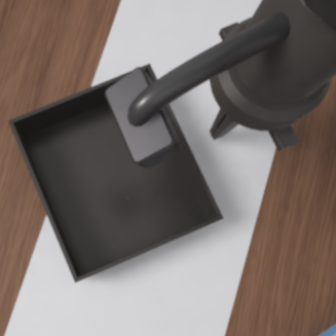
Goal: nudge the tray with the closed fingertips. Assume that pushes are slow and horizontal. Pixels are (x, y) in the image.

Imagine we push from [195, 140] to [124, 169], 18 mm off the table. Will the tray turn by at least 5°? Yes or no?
No
